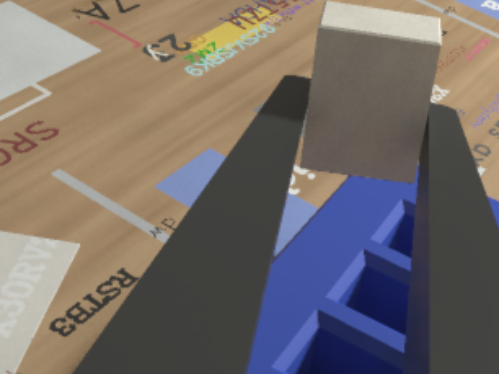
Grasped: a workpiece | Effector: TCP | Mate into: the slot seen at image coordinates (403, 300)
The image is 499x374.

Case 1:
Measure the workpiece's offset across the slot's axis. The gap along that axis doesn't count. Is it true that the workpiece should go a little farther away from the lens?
No

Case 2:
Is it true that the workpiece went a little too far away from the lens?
Yes

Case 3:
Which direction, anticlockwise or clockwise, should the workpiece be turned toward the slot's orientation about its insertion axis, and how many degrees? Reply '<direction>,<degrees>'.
clockwise,23

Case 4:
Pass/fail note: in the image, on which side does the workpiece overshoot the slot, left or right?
Left

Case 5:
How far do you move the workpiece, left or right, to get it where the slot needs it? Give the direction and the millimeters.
15.5 mm right

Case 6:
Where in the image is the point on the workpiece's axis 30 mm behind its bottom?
(380, 27)

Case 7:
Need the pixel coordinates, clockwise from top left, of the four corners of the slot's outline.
(367, 257), (465, 306), (442, 347), (338, 294)

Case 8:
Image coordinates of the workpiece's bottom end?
(359, 161)

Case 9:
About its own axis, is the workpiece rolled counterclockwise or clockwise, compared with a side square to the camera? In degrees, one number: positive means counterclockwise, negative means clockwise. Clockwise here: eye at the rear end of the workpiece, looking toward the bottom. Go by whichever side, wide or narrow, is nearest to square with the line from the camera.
1

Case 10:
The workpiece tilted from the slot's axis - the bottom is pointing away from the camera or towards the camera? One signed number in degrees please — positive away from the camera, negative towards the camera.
-4

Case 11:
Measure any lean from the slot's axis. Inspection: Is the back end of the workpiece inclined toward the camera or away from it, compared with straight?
The back end is inclined 4° away from the camera.

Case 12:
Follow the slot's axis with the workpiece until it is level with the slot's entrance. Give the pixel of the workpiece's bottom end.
(338, 253)
